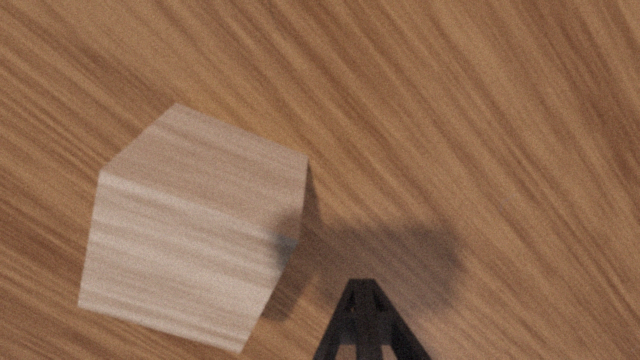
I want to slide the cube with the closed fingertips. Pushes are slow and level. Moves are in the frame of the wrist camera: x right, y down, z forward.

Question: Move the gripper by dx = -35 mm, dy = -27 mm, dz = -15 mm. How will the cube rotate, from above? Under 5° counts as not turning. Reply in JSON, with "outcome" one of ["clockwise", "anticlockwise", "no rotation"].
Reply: {"outcome": "anticlockwise"}
